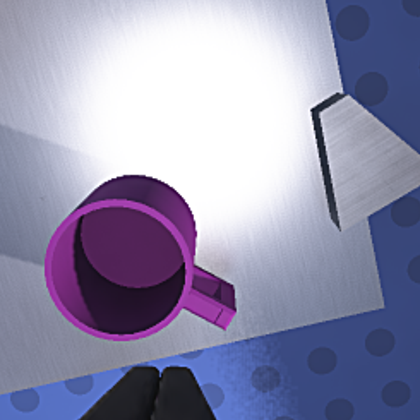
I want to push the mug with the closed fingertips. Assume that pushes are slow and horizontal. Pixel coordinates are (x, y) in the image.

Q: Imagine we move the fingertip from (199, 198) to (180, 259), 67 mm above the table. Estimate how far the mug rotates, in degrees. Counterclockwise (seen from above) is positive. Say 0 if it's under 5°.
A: -22
